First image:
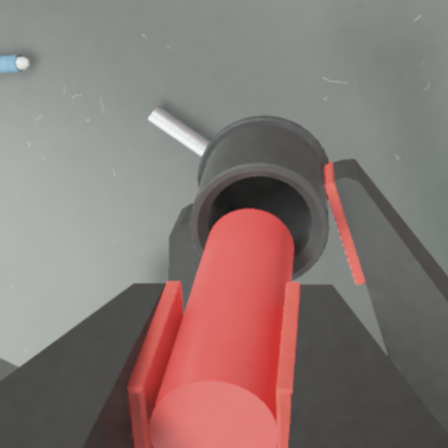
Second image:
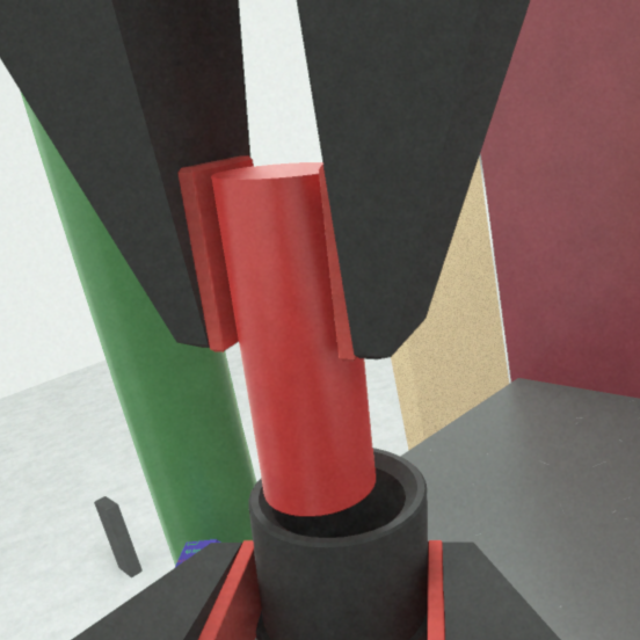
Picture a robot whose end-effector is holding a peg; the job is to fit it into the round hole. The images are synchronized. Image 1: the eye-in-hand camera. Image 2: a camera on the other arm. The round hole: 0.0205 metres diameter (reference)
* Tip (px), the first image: [250, 247]
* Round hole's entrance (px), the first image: [259, 228]
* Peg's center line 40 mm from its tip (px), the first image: [219, 401]
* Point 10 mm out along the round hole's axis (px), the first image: [256, 255]
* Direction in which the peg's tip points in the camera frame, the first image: [0.03, -0.31, 0.95]
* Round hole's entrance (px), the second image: [338, 488]
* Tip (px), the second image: [320, 482]
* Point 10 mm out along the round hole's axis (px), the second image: [335, 431]
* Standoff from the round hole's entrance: 2.5 mm
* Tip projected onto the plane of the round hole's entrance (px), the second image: [321, 496]
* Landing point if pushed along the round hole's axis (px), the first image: [251, 241]

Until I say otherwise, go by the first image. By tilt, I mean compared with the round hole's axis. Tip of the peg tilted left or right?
Right

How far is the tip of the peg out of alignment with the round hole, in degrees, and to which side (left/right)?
2 degrees, right

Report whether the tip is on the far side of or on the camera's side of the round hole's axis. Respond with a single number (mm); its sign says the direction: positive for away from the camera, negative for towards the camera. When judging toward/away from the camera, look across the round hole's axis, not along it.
3.0

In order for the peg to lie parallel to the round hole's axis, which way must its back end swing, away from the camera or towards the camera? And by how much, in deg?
Towards, 1°

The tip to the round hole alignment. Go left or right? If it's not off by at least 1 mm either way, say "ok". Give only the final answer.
Right

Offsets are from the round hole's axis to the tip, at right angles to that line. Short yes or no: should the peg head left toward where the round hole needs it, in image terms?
No

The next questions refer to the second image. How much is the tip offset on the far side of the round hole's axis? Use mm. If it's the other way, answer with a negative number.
-1.7

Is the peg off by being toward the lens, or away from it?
Toward the lens, 1.7 mm.
